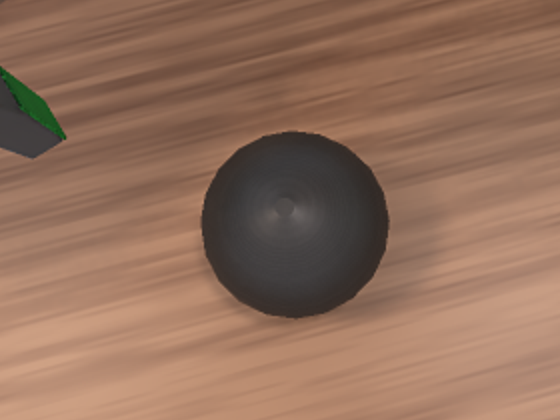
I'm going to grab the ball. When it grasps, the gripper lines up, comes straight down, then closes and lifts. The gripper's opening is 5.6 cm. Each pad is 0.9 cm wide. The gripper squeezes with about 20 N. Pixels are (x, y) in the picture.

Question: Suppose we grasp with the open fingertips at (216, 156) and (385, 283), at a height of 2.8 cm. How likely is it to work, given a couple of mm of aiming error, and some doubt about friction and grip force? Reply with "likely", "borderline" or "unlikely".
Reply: likely
